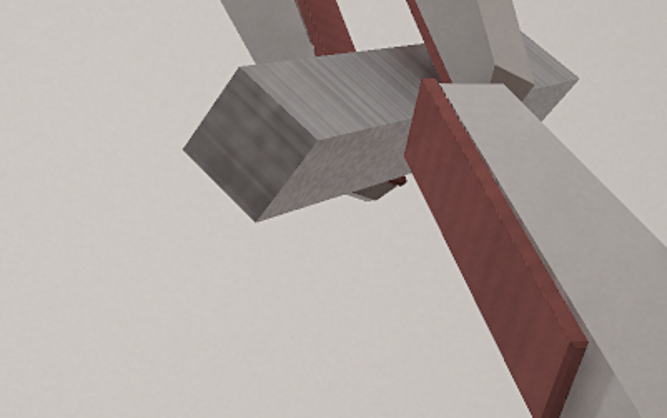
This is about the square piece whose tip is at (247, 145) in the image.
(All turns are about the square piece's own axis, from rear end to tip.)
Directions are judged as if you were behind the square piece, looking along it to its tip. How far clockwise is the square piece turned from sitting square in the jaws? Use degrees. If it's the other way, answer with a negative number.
+15

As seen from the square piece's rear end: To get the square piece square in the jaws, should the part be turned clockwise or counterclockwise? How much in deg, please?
15° counterclockwise

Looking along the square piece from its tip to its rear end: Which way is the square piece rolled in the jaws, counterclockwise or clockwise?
Counterclockwise
